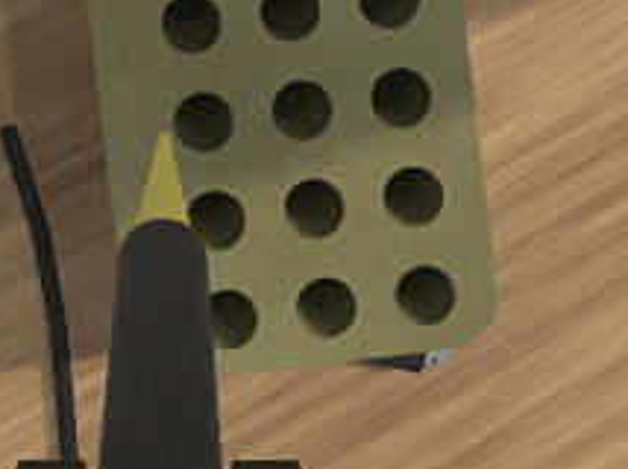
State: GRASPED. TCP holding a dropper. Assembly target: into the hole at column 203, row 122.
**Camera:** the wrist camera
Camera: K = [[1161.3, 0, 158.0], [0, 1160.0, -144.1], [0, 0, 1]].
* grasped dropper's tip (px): (164, 136)
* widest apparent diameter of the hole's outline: 61 px
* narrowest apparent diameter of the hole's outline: 60 px
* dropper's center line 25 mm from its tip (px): (163, 191)
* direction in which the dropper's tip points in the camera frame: [0.01, -0.11, 0.99]
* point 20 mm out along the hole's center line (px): (207, 146)

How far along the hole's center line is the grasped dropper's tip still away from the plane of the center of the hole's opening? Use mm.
Hard to tell when looking along the axis: roughly 23 to 48 mm. A side view would help.
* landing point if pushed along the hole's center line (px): (163, 103)

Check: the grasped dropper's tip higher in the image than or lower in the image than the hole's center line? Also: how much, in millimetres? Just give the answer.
3.8 mm higher

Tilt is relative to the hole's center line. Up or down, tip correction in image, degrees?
Down 6°

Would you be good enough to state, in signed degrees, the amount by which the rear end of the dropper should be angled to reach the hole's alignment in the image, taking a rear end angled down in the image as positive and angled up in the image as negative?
-6°

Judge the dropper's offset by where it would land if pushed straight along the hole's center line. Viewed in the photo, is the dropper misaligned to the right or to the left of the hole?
Left

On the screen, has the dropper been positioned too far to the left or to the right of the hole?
It has been positioned too far to the left.
